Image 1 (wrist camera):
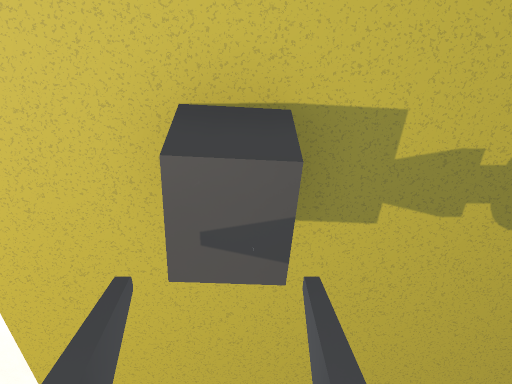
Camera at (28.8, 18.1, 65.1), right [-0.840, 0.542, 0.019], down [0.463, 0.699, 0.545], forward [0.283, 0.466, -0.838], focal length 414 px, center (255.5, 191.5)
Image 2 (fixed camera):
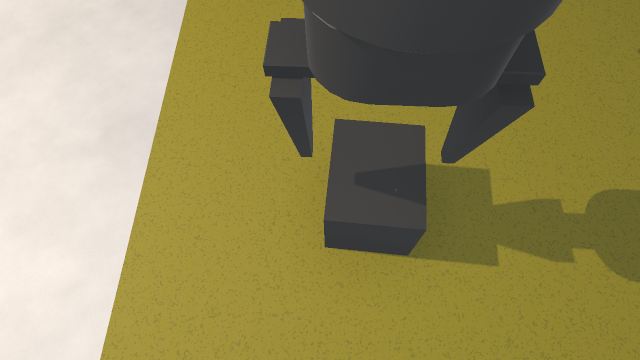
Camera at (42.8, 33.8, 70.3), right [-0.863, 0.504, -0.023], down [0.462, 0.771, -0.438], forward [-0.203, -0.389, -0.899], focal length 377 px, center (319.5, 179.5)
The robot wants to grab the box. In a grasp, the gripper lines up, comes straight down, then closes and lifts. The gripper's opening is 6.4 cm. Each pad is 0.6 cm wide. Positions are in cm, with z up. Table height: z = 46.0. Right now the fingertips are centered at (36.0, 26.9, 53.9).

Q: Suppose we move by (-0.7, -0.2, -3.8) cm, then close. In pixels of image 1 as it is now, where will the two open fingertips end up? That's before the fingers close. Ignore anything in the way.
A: (161, 209) and (305, 210)

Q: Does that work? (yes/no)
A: yes
